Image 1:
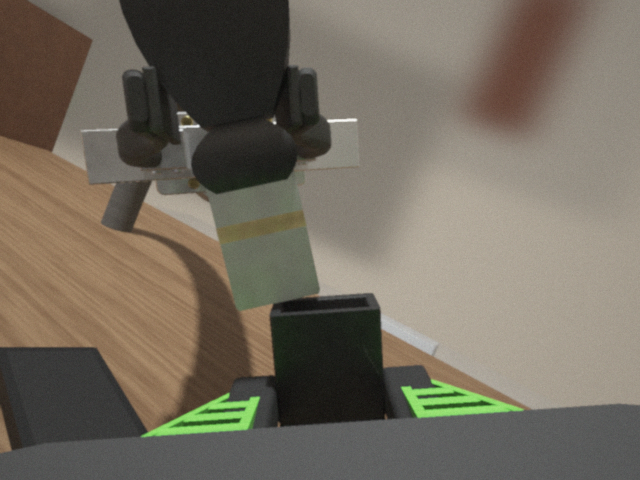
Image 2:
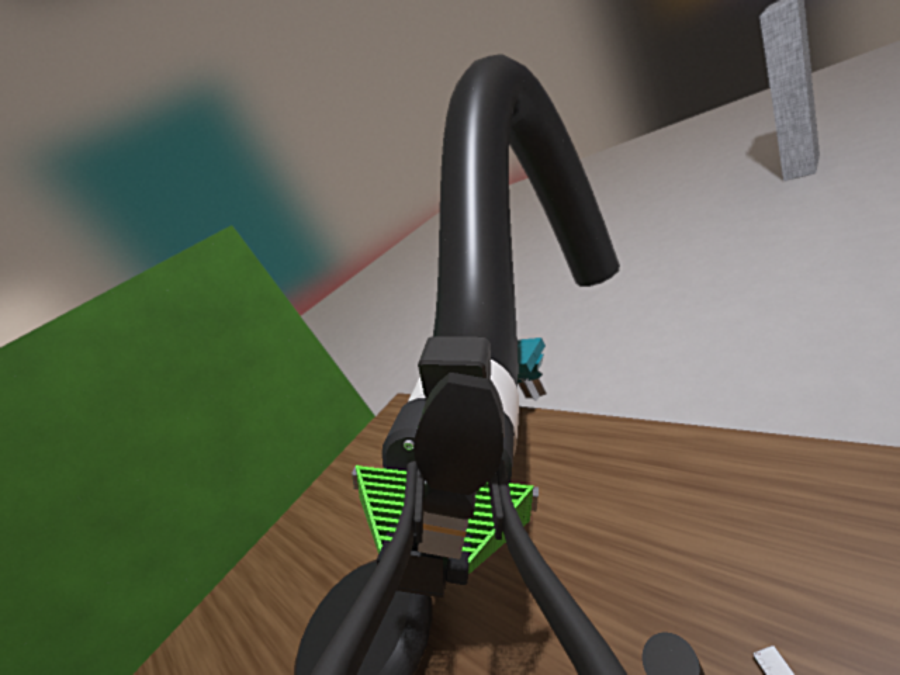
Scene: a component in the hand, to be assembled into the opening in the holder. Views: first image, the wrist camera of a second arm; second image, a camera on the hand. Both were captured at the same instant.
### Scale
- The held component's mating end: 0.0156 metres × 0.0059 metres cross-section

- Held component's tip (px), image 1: (279, 298)
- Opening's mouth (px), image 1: (324, 303)
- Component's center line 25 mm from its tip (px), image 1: (249, 167)
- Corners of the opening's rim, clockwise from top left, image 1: (282, 301), (365, 295), (369, 306), (279, 312)
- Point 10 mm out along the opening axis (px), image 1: (320, 251)
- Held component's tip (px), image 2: (440, 548)
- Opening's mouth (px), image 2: (419, 543)
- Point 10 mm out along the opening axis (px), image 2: (418, 525)
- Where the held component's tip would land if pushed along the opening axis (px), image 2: (440, 550)
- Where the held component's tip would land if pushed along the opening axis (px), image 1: (280, 304)

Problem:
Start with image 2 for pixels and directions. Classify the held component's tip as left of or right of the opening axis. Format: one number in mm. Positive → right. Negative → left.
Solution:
7.6

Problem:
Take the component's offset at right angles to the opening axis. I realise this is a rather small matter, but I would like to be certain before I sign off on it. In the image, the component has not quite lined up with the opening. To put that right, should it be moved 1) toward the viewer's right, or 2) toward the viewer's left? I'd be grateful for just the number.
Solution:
2

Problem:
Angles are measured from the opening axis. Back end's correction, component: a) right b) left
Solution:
b

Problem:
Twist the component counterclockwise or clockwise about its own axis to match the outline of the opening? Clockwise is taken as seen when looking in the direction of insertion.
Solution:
Clockwise

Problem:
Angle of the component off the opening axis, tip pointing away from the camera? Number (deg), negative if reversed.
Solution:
2

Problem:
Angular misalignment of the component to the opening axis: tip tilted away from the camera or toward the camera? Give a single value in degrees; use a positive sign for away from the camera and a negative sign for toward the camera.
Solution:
2

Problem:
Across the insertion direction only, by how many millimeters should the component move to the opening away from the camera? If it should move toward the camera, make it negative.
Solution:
+3.8 mm

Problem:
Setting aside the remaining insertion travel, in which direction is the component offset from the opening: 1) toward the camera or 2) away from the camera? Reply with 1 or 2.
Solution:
1

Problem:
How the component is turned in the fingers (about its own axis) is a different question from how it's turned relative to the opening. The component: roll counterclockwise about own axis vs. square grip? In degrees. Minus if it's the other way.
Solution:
-9
